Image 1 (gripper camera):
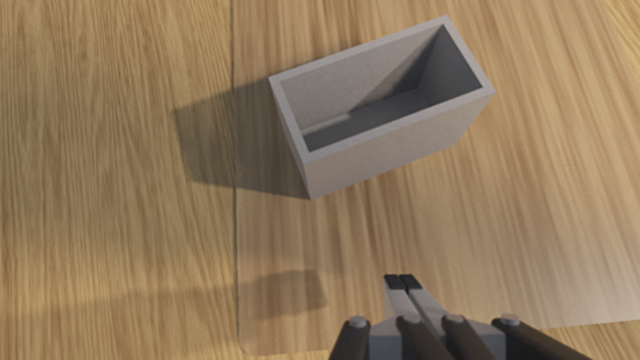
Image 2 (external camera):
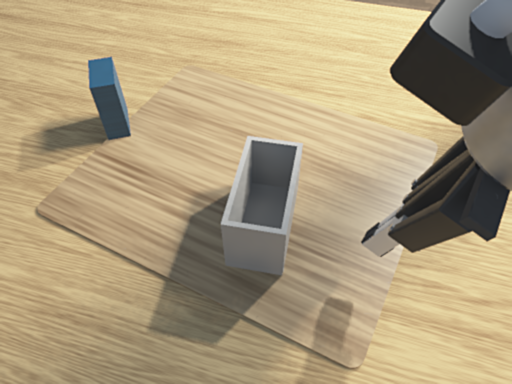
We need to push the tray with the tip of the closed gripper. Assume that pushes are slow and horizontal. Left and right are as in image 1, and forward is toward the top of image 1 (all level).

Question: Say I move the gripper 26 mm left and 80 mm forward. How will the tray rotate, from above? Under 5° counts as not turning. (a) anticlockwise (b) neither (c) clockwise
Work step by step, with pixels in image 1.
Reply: The push goes from (398, 295) to (334, 125).
In image 1, it goes mostly up.
The center of mass is at (372, 118). Projected to the push's height, it's at (375, 107).
The push's line passes left of the center of mass.
Pushing up, left of the center of mass, turns it clockwise.
Answer: c

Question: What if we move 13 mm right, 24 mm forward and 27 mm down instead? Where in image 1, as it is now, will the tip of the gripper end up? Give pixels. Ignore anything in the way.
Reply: (412, 246)

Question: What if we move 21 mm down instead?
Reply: (390, 295)

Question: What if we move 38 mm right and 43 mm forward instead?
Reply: (476, 195)

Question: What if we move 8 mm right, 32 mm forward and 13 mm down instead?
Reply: (406, 226)

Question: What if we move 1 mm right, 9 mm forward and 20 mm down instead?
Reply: (392, 275)

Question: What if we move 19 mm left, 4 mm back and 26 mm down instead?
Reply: (350, 304)
